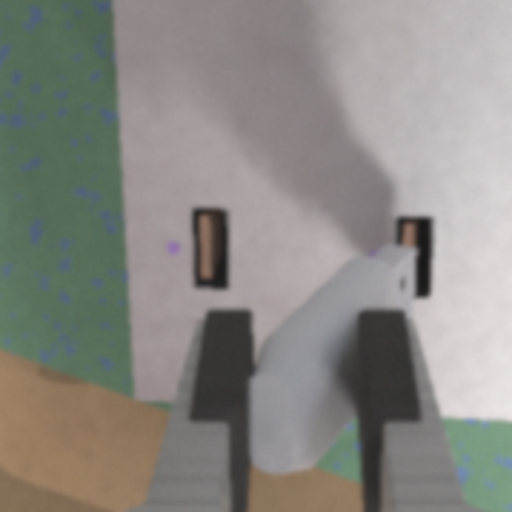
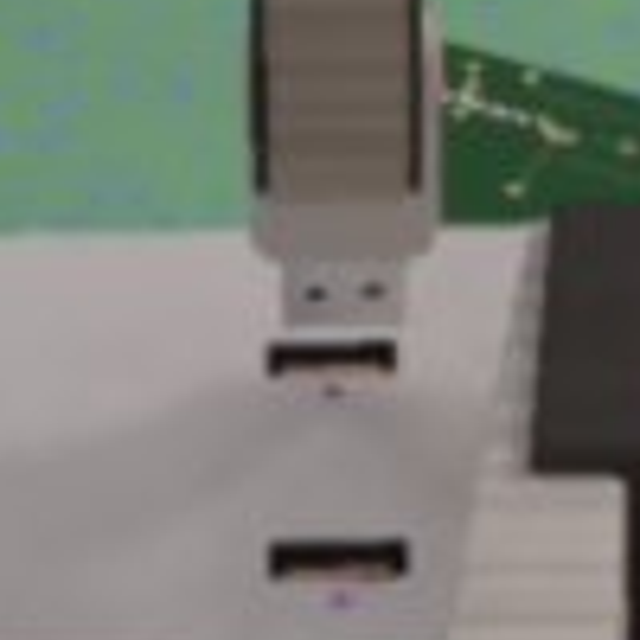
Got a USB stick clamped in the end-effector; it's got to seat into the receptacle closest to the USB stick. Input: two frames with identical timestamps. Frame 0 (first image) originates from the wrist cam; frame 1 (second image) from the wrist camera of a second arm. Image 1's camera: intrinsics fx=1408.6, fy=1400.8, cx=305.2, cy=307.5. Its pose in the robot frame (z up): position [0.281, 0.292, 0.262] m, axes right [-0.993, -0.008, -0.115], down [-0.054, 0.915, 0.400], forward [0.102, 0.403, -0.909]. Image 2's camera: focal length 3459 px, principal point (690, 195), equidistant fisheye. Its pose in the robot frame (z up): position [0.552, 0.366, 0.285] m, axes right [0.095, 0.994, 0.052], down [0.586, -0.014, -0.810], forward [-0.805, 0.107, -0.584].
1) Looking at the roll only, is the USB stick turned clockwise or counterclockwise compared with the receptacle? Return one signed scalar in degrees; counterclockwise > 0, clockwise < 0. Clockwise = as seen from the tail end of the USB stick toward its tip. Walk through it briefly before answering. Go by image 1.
Across its tip, its midline runs from (384, 283) to (414, 287)
Matched to the receptacle, that would run from (384, 283) to (414, 287)
So it's rolled about 0°
So: 0

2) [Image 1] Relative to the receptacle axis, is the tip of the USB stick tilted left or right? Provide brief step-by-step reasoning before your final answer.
Tip at (399, 285)
30 mm back along its center line: (319, 371)
If it were straight, that would be at (385, 381)
The difference has a component of 67.5 px left
At about 8.31 px/mm, that's 67.5 / 8.31 = 8.1 mm
Its tail end leans asin(8.1 / 30) = 16° that way, so its tip points right
So: Right

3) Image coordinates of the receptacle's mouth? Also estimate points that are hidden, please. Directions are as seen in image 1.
(414, 257)

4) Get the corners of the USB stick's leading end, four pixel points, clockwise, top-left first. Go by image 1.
(385, 243), (416, 247), (413, 327), (383, 322)

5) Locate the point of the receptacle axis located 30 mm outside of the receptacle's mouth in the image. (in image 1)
(403, 346)

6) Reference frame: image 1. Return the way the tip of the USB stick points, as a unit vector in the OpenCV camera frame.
[0.38, -0.36, 0.85]

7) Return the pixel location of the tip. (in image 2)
(344, 309)

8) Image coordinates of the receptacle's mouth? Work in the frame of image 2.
(331, 358)

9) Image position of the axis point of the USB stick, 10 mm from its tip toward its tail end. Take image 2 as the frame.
(343, 246)

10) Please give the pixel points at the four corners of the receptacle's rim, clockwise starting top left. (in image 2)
(266, 343), (395, 340), (397, 374), (266, 376)

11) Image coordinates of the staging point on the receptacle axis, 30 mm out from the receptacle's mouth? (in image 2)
(328, 105)

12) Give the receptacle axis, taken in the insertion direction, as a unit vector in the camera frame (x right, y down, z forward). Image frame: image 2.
[-0.05, 0.81, 0.58]

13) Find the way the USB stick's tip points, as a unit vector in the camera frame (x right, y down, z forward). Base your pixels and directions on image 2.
[-0.07, 0.62, 0.78]

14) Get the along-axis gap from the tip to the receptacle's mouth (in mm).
7.3 mm

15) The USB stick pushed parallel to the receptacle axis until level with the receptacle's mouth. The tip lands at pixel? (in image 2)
(345, 368)

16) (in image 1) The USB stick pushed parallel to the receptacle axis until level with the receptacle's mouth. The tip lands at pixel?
(402, 265)
